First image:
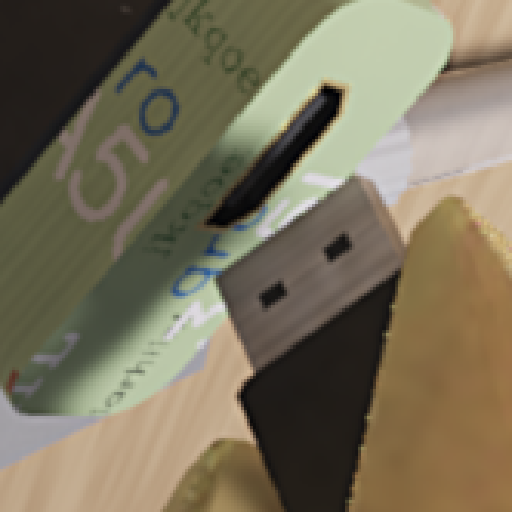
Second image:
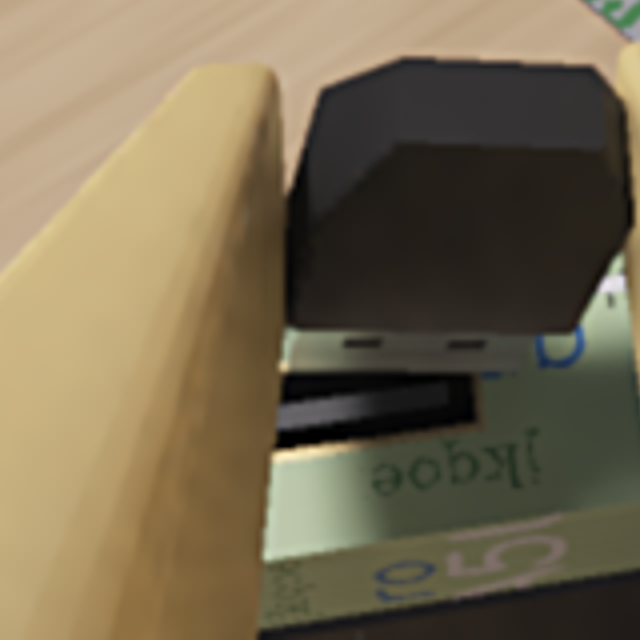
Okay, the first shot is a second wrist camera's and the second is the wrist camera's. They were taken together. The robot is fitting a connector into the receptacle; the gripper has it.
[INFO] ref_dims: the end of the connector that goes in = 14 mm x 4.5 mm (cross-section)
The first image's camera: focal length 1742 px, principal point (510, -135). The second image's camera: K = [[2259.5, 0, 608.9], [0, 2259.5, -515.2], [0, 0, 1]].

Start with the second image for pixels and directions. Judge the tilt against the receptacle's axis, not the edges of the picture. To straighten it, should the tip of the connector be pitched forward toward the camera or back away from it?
The tip should be pitched forward toward the camera.

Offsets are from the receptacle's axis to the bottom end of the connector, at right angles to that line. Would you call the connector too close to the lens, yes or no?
No

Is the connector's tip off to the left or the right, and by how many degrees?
The left, 11.4°

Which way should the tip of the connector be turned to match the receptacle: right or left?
Right

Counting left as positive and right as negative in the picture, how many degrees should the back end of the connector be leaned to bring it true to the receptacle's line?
11.4°

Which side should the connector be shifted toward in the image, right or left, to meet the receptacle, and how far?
Left, 3.1 mm

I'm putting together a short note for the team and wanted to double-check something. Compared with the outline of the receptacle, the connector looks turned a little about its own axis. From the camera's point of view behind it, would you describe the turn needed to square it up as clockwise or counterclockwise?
Counterclockwise

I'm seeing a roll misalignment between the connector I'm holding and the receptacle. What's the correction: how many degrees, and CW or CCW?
4.6° CCW

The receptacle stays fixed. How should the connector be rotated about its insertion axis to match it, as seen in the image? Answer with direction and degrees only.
counterclockwise 4.6 degrees
